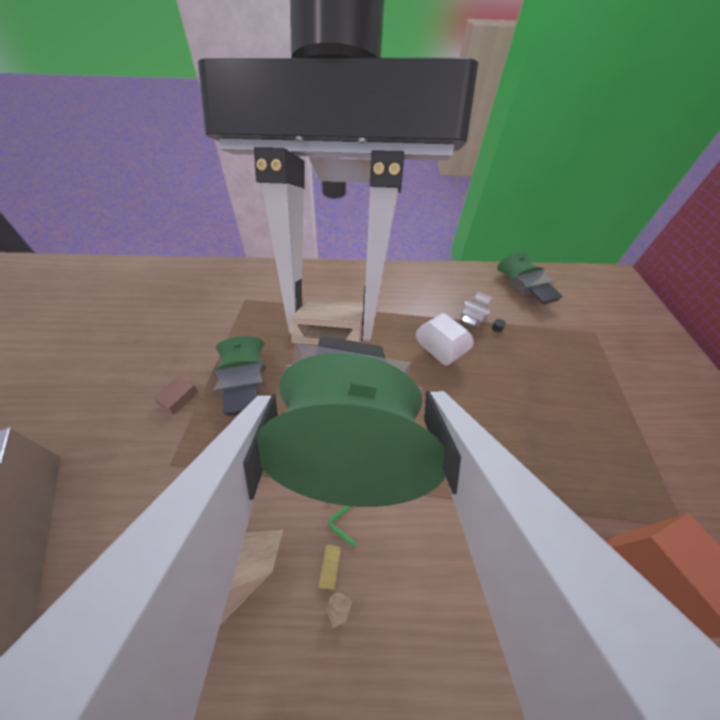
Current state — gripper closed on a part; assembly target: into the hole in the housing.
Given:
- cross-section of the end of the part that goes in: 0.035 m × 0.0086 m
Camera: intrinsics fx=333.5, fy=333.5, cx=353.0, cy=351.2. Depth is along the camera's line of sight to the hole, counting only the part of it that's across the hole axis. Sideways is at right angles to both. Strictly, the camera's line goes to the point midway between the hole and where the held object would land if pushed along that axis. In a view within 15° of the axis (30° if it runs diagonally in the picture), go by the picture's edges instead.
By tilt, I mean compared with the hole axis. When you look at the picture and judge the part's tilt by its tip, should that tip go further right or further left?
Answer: The tip should go further right.
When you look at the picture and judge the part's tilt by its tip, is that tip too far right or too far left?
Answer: The tip is too far left.
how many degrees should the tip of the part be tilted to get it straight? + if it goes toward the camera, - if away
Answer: +4°
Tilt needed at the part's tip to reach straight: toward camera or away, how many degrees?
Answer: Toward, 4°
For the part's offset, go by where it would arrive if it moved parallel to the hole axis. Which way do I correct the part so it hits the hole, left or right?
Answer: left
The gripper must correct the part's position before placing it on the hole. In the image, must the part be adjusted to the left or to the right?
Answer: To the left
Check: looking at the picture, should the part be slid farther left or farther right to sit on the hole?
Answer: Farther left
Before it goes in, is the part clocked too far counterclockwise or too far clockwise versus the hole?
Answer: clockwise
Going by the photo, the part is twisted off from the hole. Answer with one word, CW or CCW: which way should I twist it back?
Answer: CCW
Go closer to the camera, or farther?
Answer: Farther.
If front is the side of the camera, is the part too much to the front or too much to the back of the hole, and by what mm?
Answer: Too much to the front, 9.5 mm.
